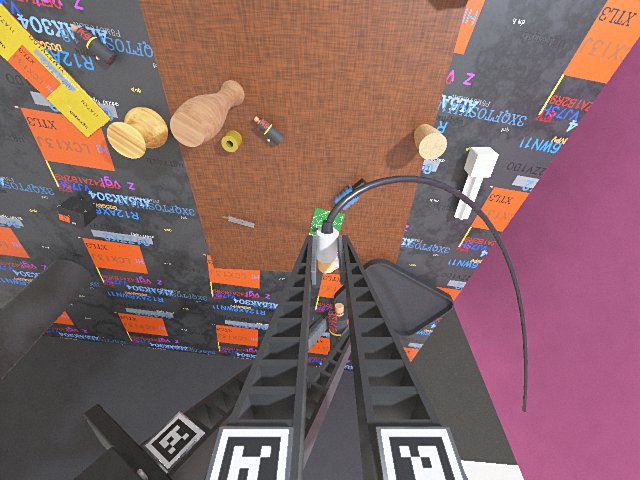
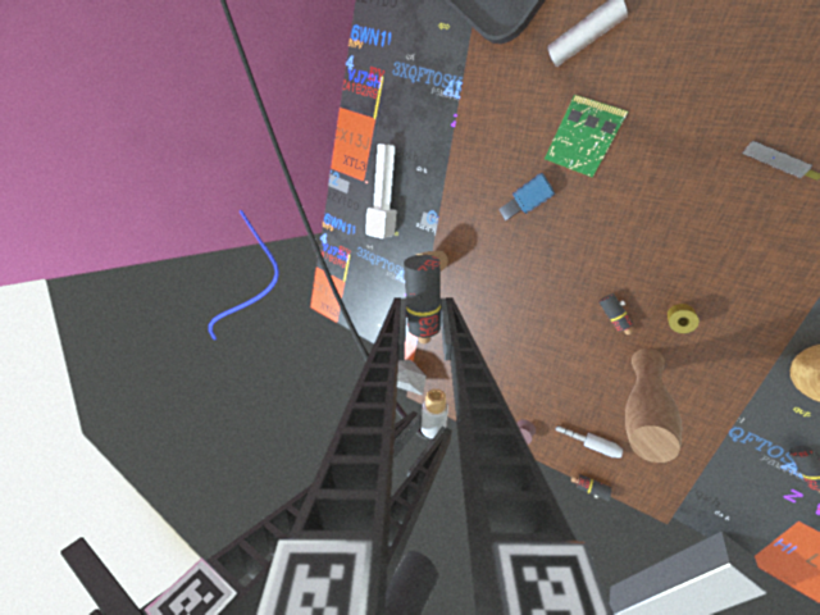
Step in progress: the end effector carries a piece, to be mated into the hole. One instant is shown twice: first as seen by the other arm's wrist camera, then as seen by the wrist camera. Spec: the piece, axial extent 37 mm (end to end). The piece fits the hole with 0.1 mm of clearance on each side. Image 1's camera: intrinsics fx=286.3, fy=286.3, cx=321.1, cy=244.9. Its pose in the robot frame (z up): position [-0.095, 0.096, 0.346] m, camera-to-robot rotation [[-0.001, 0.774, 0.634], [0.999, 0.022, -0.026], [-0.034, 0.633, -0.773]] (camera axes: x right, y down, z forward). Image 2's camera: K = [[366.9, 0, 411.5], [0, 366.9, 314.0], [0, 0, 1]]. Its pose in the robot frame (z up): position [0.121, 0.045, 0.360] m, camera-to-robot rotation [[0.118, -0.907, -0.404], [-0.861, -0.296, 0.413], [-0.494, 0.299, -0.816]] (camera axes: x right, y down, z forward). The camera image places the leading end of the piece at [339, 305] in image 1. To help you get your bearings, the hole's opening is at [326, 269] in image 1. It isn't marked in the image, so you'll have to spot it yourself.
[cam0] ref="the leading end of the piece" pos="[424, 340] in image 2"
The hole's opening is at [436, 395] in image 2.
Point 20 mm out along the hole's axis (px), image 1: [326, 296]
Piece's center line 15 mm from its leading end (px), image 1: [339, 324]
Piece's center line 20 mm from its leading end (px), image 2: [423, 300]
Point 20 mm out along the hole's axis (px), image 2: [438, 362]
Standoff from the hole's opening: 0.0277 m
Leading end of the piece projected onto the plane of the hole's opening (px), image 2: [422, 386]
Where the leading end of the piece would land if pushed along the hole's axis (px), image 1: [340, 267]
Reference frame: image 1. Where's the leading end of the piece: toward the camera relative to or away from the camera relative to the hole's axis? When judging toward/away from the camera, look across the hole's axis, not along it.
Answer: Away
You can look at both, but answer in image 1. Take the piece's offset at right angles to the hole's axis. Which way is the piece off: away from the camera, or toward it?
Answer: away
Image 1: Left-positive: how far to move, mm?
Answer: 8.2 mm
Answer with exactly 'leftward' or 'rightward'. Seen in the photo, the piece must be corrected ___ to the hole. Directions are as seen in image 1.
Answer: leftward
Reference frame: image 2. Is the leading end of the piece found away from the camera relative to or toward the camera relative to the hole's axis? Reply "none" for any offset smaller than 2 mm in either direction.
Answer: Away
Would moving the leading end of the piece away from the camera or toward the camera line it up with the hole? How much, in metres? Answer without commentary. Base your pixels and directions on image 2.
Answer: 0.0051 m toward
